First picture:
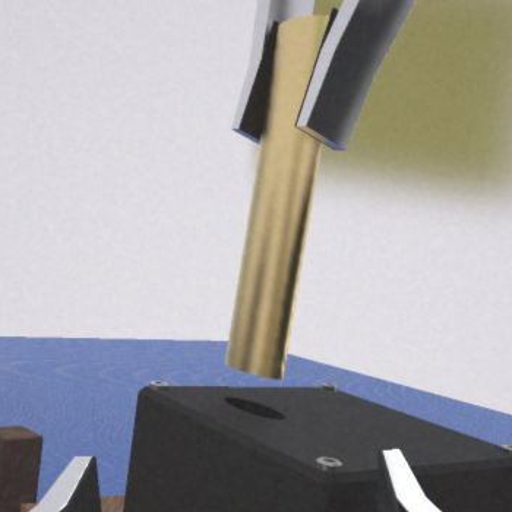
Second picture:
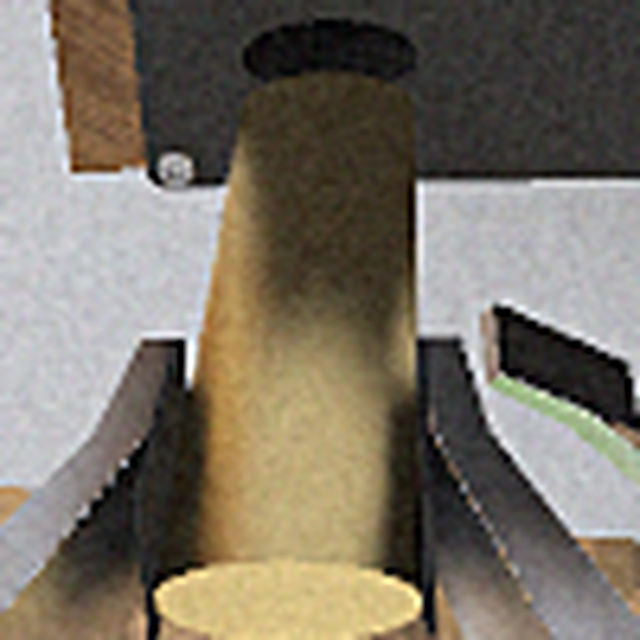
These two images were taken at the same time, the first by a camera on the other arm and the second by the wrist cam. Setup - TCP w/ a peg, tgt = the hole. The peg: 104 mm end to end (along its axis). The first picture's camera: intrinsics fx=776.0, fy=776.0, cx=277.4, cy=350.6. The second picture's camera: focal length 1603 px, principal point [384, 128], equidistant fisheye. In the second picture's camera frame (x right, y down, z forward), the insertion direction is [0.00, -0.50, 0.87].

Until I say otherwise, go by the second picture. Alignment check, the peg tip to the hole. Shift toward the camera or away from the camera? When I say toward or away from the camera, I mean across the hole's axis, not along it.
Toward

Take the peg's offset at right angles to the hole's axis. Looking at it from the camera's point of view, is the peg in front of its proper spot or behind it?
behind
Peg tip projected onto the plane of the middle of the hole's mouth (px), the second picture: [330, 70]
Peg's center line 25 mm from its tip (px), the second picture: [321, 190]
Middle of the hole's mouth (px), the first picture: [253, 408]

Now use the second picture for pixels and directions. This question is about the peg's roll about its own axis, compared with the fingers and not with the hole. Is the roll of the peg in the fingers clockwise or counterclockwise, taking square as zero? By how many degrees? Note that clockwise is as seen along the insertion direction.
0.0 degrees
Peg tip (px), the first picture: [253, 370]
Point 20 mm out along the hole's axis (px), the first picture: [263, 345]

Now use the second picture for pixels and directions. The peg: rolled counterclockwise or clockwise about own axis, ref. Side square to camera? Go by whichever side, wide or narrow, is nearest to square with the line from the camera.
Counterclockwise
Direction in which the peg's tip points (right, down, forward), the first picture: [-0.16, 0.98, 0.10]
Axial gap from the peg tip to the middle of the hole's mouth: 12 mm
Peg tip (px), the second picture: [328, 107]
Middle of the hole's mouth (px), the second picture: [330, 56]

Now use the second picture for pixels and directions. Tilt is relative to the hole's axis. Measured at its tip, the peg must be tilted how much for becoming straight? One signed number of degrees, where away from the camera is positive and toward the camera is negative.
-1.6°

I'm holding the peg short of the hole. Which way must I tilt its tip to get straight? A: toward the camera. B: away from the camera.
A
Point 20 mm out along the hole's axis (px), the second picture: [326, 119]
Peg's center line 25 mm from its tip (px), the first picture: [266, 290]
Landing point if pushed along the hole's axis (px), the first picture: [247, 408]

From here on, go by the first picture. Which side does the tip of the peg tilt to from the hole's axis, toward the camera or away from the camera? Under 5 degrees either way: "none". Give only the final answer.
none

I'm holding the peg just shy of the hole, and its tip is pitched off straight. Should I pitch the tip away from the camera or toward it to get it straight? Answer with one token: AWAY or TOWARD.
AWAY

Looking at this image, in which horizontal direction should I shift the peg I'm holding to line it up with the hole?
To the right.

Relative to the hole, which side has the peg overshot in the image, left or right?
Left
